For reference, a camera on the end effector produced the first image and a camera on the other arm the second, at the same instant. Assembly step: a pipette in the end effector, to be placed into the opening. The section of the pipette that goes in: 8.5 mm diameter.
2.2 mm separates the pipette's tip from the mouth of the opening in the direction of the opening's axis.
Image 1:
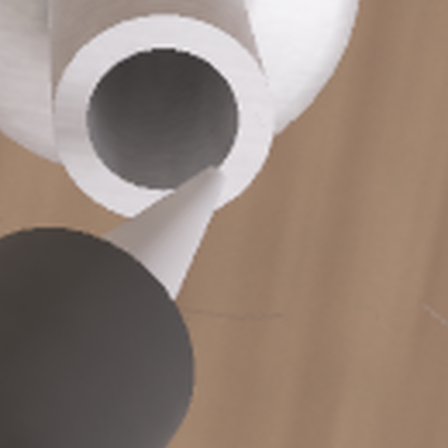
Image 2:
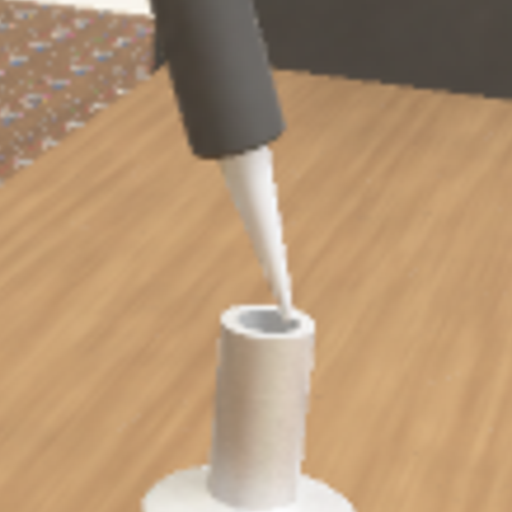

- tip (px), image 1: (213, 179)
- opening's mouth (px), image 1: (162, 119)
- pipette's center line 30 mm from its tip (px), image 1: (66, 351)
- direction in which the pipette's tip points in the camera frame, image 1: [0.44, -0.23, 0.87]
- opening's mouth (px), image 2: (268, 321)
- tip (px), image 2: (288, 318)
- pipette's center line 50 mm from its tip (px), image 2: (203, 14)
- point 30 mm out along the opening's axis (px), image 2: (285, 140)
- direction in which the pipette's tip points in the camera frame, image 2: [0.28, 0.93, 0.26]
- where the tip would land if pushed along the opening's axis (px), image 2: (287, 331)
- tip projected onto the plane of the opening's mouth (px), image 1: (211, 167)
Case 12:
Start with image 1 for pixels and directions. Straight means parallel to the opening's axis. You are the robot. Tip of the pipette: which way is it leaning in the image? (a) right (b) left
a
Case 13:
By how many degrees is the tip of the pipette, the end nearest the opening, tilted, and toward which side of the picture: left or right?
20° to the right
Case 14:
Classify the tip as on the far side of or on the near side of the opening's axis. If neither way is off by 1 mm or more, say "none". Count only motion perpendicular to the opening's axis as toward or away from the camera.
far side
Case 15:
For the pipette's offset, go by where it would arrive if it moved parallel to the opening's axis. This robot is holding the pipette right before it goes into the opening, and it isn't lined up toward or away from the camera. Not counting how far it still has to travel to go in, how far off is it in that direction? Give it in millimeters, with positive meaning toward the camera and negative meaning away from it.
-4.0 mm
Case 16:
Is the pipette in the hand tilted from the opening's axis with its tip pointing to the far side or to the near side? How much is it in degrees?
far side, 5°
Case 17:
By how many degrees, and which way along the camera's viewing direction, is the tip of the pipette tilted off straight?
5° away from the camera
